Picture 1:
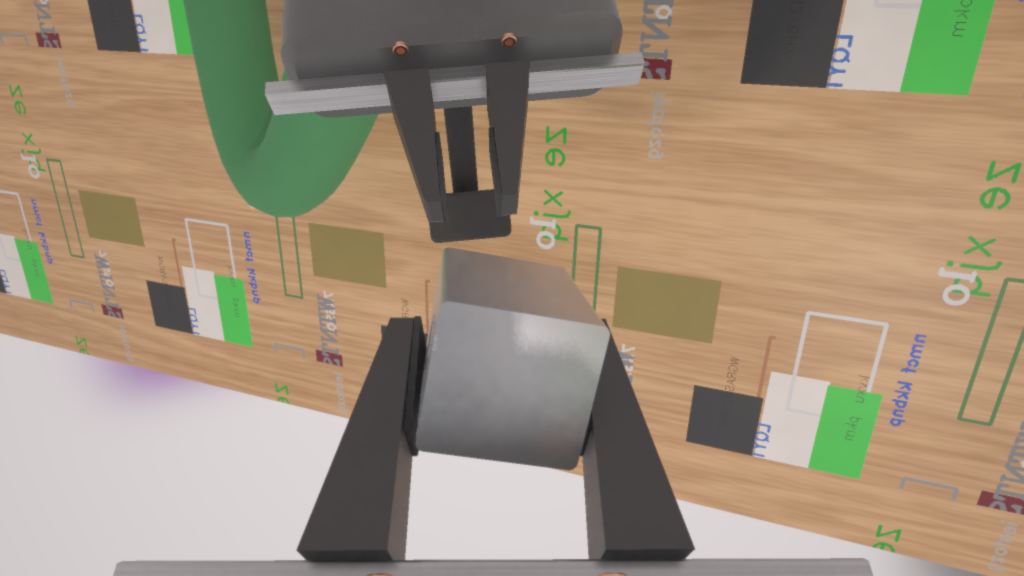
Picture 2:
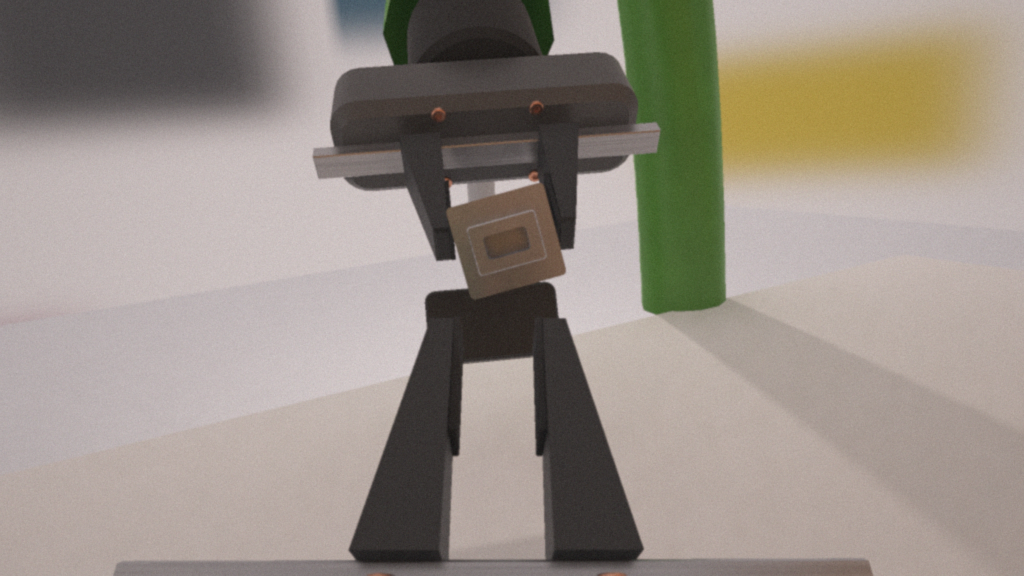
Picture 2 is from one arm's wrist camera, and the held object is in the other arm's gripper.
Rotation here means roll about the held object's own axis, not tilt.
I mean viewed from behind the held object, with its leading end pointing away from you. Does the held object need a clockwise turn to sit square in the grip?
no
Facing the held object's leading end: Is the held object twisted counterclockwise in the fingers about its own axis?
yes
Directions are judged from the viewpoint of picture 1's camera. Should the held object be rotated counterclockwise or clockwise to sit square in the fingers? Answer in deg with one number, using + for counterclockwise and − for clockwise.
11
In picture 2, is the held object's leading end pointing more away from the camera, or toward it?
toward
